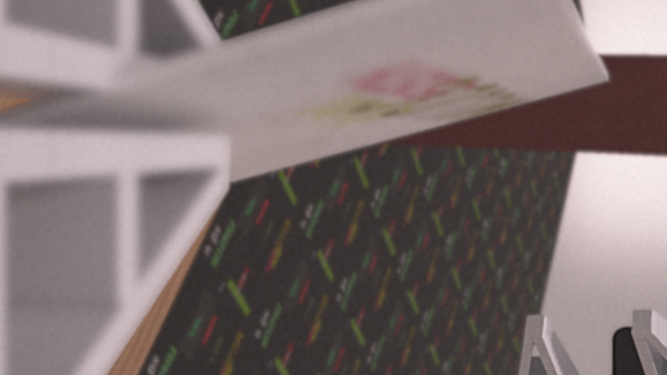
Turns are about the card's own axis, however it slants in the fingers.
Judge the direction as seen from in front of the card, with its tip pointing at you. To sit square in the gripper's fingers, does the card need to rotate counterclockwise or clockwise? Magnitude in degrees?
counterclockwise, 15°
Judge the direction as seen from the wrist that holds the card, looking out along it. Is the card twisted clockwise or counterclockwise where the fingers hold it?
counterclockwise
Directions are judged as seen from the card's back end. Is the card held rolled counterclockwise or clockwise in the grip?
counterclockwise
